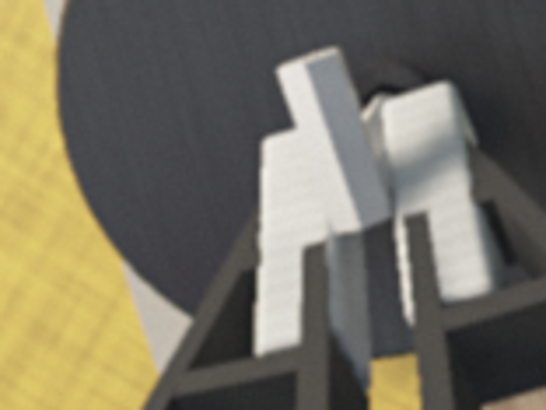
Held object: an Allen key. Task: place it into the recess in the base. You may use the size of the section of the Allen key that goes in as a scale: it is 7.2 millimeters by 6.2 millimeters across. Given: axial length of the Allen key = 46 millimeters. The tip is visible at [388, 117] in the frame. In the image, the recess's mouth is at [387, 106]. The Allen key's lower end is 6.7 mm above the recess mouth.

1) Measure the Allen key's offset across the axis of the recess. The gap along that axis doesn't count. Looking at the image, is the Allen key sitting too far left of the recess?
No

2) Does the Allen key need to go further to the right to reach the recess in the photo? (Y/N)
N
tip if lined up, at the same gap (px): [383, 114]
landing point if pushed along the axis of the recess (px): [393, 109]
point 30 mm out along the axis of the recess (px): [363, 149]
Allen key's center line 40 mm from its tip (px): [356, 183]
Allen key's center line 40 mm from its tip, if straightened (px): [351, 185]
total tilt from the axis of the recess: 1°
